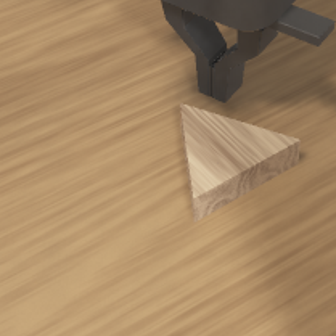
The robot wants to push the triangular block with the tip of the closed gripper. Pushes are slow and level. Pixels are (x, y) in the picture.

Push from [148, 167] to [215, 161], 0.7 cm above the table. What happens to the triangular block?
It slides along with almost no turn.

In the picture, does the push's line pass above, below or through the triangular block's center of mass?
Through it

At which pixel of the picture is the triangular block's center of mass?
[224, 157]

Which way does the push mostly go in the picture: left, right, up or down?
right
